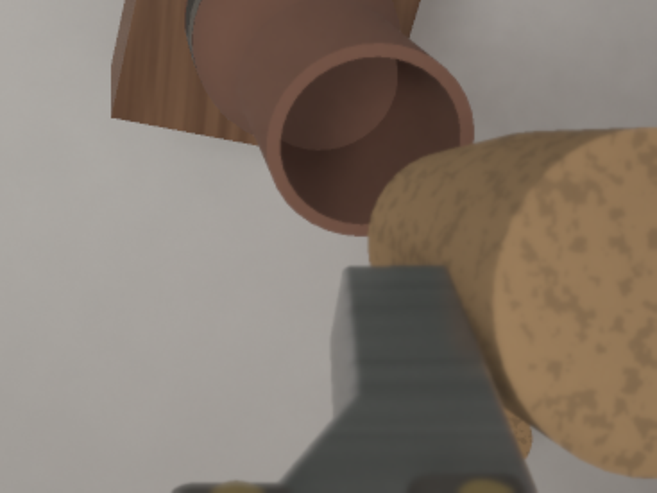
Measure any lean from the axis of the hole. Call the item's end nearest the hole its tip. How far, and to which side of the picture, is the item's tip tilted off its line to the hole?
8.1° to the left
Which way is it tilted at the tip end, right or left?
left
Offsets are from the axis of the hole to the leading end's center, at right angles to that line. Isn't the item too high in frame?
Yes
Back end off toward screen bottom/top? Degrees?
Toward screen top, 18.2°
